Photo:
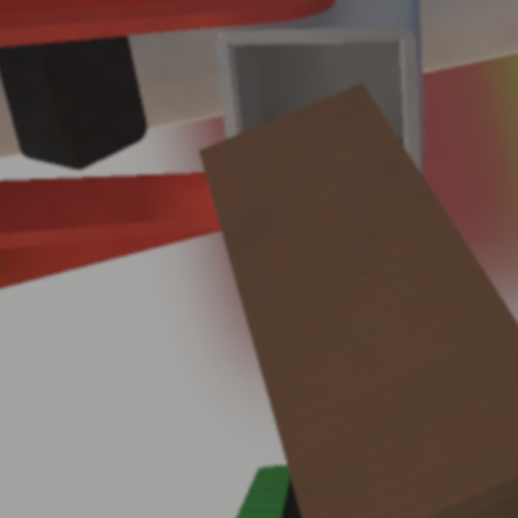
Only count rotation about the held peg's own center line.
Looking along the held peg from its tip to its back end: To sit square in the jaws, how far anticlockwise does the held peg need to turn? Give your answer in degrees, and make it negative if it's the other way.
17
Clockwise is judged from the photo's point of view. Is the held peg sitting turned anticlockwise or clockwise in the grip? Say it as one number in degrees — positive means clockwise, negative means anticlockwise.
-17
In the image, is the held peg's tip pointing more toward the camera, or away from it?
away
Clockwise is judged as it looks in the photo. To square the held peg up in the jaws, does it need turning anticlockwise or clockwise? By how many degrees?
17° clockwise
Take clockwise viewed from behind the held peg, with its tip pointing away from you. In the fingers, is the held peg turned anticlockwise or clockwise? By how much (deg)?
17° anticlockwise
